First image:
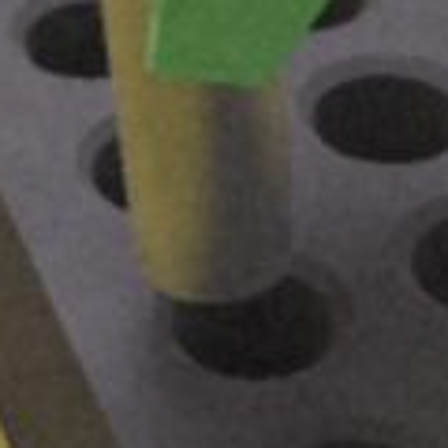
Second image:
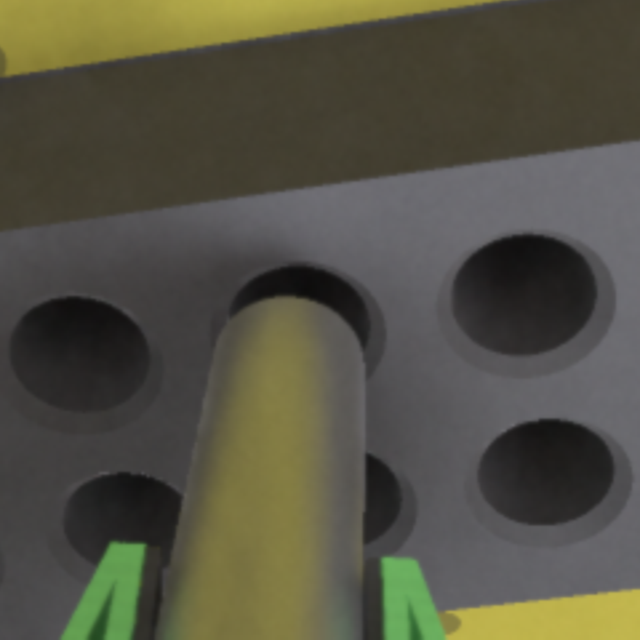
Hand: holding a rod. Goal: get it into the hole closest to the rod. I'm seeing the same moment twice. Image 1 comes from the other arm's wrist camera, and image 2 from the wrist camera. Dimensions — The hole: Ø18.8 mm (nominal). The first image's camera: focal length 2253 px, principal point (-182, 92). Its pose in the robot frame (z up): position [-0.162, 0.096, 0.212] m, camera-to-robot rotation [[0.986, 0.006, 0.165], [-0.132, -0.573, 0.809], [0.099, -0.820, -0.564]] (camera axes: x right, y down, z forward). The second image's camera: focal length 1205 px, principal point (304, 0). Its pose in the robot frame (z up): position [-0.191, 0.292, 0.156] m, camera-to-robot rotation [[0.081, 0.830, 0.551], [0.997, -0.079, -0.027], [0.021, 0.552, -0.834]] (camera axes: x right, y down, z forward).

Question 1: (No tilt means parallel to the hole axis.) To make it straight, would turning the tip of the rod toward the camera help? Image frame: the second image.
Yes
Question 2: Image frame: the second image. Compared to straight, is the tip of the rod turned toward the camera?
No
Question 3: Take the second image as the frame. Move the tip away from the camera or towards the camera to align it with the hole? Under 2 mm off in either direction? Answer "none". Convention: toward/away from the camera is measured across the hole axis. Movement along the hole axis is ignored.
Away
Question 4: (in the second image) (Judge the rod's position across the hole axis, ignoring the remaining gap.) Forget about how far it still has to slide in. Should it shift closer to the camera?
No
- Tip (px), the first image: (215, 245)
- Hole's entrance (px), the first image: (253, 310)
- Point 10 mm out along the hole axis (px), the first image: (254, 244)
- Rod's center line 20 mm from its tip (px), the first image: (201, 110)
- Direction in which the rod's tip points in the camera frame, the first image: [0.18, 0.76, 0.62]
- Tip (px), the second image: (288, 363)
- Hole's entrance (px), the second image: (298, 336)
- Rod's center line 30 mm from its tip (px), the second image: (269, 546)
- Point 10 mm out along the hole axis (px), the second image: (296, 387)
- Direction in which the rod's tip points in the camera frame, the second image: [0.05, -0.29, 0.96]
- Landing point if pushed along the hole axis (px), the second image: (290, 305)
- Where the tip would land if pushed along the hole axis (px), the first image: (215, 319)
